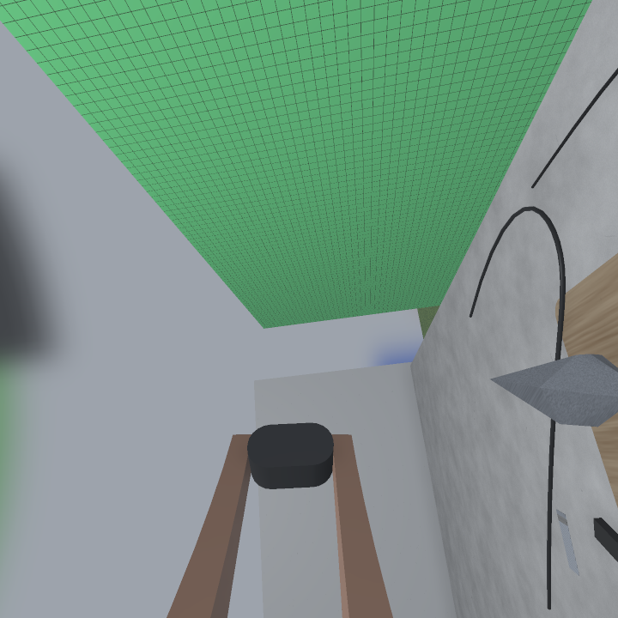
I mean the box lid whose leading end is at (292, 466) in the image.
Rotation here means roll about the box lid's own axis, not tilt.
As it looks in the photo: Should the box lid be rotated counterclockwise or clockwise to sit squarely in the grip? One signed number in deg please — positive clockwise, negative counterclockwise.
3
